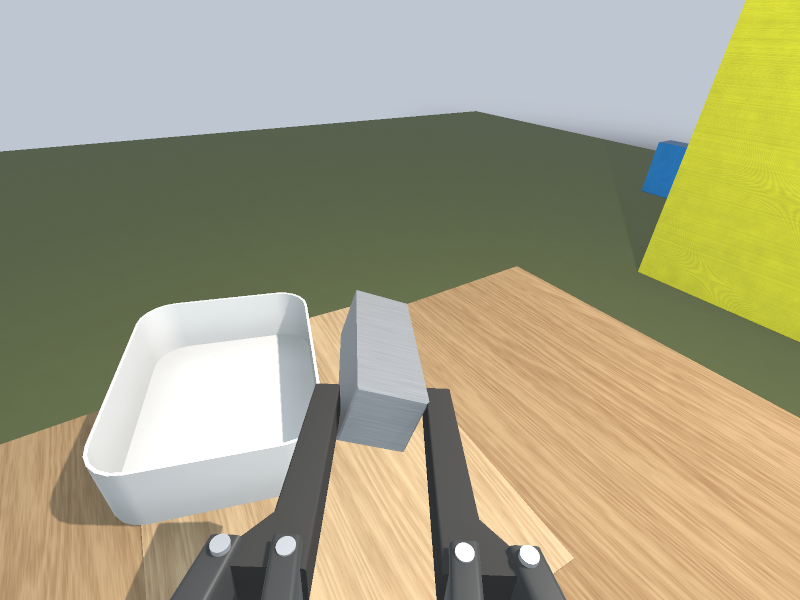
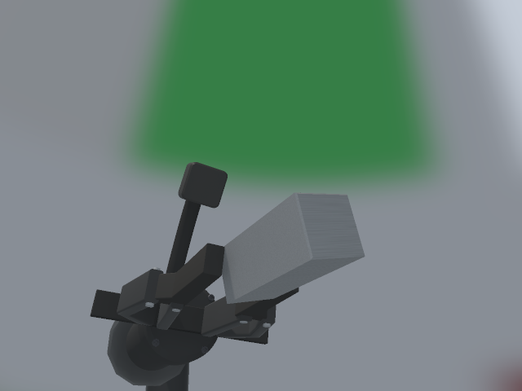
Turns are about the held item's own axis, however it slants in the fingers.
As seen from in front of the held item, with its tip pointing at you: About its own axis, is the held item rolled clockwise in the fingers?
no
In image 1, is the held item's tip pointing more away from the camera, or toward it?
away
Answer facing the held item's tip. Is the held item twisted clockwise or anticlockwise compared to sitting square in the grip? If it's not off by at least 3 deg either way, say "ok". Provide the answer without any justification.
anticlockwise
